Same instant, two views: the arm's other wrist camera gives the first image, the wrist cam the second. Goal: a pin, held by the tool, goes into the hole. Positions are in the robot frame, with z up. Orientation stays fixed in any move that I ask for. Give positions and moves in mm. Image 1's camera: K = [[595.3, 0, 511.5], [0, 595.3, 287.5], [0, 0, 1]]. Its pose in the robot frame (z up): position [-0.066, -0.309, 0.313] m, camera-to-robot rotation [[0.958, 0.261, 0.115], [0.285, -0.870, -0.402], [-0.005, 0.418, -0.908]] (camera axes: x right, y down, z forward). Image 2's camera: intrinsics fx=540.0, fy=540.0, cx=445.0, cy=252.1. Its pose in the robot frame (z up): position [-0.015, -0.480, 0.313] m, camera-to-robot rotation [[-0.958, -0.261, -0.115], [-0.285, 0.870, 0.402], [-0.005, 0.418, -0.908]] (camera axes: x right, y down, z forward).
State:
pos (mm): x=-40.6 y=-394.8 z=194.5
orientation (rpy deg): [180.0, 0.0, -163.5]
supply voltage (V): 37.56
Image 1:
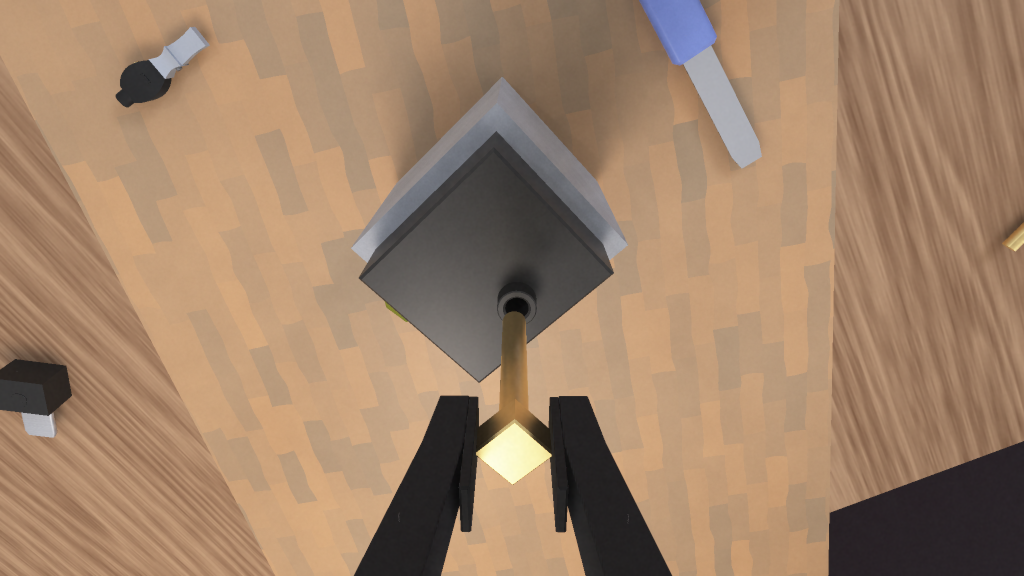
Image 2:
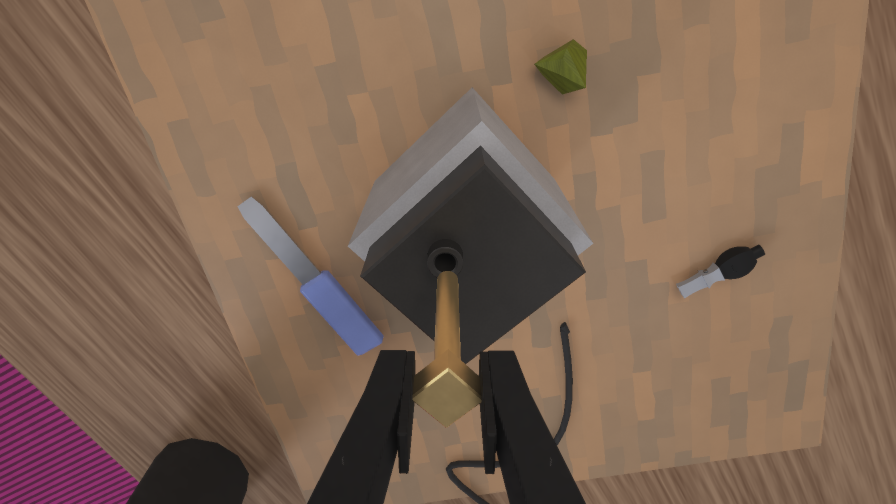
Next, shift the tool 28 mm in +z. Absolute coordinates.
x=-40.6 y=-394.8 z=222.5
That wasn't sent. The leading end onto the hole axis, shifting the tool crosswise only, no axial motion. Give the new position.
x=-39.4 y=-395.6 z=194.5
